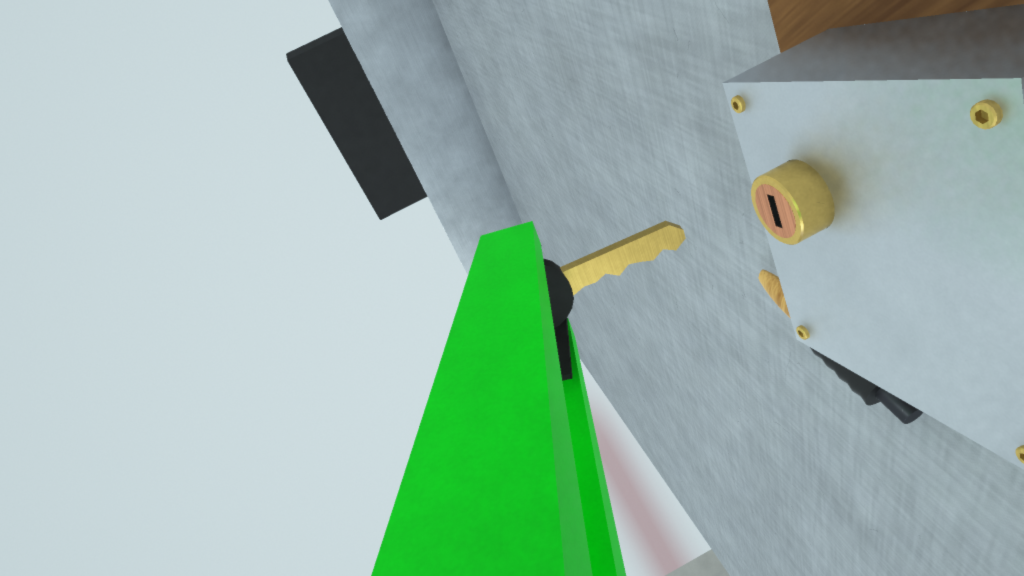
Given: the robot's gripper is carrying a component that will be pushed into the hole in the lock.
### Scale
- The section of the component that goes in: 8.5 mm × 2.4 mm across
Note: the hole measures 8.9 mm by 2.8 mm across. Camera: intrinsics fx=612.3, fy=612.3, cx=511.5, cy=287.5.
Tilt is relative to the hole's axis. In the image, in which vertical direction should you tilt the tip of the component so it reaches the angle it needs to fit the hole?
Up
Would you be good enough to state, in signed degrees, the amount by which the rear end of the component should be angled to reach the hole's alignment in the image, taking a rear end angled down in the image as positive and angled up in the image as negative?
+4.2°
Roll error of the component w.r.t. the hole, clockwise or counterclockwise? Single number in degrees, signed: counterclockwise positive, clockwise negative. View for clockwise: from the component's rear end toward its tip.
-12.9
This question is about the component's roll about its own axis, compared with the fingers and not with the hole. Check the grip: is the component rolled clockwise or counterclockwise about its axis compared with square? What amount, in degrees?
0.4° clockwise
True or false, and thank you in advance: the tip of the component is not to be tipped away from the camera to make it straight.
False
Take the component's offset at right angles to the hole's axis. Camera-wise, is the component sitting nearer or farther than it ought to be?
farther
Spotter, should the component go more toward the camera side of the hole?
Yes
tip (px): (682, 231)
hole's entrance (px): (774, 211)
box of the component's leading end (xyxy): [679, 225, 685, 238]
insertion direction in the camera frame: [0.88, -0.46, 0.07]
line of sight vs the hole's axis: 62.4°
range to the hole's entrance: 16.3 cm
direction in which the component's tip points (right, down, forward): [0.91, -0.40, -0.07]
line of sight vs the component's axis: 77.6°
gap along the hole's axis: 22 mm
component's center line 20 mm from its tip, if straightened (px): (611, 269)
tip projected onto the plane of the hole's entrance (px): (759, 191)
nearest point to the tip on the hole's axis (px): (697, 252)
